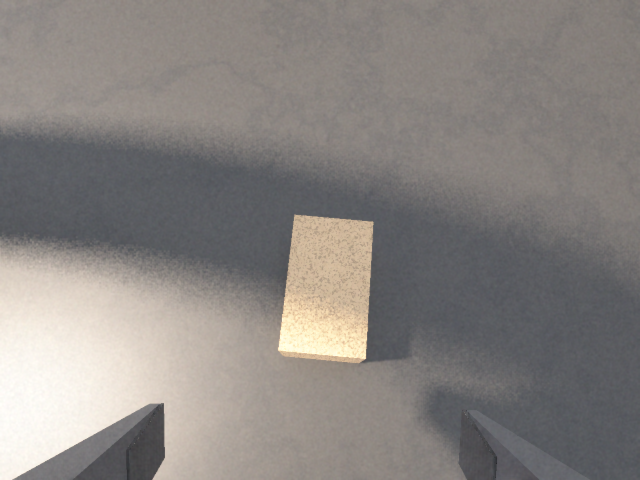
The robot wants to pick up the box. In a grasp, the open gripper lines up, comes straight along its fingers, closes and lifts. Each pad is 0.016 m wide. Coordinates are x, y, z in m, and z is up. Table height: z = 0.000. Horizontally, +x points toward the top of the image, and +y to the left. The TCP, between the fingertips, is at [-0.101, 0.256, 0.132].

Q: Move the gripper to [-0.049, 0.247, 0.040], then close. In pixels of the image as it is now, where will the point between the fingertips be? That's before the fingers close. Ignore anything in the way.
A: [330, 306]

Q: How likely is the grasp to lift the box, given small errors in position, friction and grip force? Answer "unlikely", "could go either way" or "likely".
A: could go either way

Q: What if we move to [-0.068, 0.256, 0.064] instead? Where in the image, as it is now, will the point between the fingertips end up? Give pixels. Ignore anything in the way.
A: [313, 339]

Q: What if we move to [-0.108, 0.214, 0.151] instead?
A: [488, 472]

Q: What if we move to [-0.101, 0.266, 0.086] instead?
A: [285, 422]

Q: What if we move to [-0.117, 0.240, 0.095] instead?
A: [359, 472]

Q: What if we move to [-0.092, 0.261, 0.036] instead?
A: [302, 396]
